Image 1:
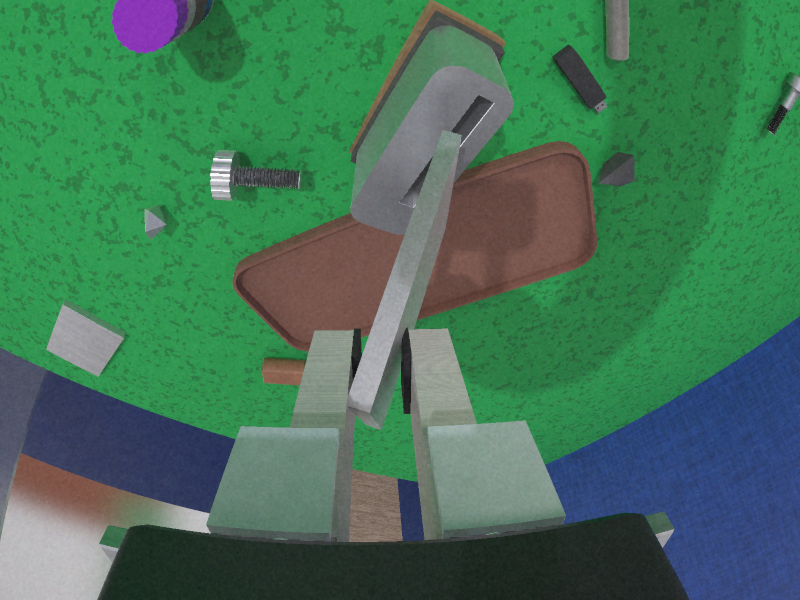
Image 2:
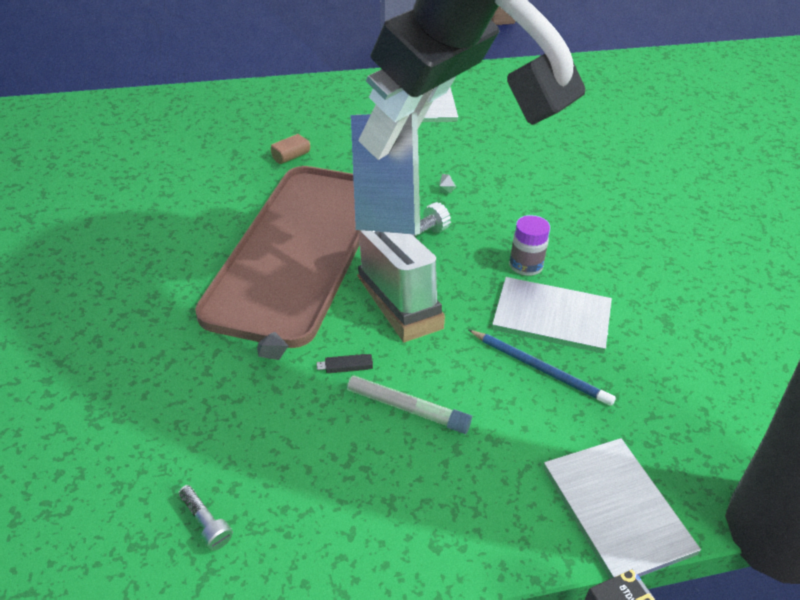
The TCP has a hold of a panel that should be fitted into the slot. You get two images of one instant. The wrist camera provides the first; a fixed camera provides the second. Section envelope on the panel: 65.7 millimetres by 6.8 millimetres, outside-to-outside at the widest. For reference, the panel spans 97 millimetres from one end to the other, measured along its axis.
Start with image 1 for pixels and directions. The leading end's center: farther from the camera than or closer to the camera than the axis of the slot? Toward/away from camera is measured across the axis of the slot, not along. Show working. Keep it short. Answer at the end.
Image 1: leading end at (444, 186), slot at (442, 156)
Image 2: leading end at (386, 231), slot at (393, 246)
Let g be the gap along the axis, d the offset away from image 1's camera, and s the offset to the right in image 1
s ≈ -0.3 mm
In image 1 it looks 12.3 mm out along the axis: 0.62 g + 0.79 d = 12.3
In image 2 it looks -4.4 mm across the axis (right is positive): -0.86 d - 0.51 s = -4.4
Solving: g = 13.1 mm, d = 5.3 mm
Answer: Farther
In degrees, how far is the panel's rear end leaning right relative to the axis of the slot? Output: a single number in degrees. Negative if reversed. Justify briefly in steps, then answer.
Leading end at (444, 186)
50 mm back along its center line: (408, 294)
If it were straight, that would be at (453, 286)
The difference has a component of 46.3 px left
At about 2.86 px/mm, that's 46.3 / 2.86 = 16.2 mm
Its rear end leans asin(16.2 / 50) = 19° that way, so its leading end points right
Answer: -19
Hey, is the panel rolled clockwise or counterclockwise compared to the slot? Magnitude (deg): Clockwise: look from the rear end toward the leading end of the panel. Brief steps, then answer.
Across its leading end, its midline runs from (436, 184) to (452, 188)
Matched to the slot, that would run from (437, 182) to (451, 190)
So it's rolled about 25° counterclockwise
Answer: Counterclockwise, 25°
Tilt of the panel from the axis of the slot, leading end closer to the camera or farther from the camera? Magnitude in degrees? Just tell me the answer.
Closer, 9°
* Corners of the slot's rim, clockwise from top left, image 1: (478, 95), (493, 103), (413, 207), (399, 202)
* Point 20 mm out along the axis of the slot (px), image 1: (445, 187)
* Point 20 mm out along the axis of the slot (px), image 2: (391, 226)
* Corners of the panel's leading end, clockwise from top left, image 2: (355, 230), (360, 229), (420, 233), (415, 234)
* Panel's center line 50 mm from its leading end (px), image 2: (384, 172)
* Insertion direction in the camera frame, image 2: [0.05, 0.83, 0.56]
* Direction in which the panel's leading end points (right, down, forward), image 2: [0.03, 0.97, 0.22]
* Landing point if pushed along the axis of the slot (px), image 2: (387, 245)
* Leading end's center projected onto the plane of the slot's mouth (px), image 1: (442, 166)
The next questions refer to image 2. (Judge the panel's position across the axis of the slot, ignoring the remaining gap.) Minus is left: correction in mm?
4.4 mm
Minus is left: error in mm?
-4.4 mm
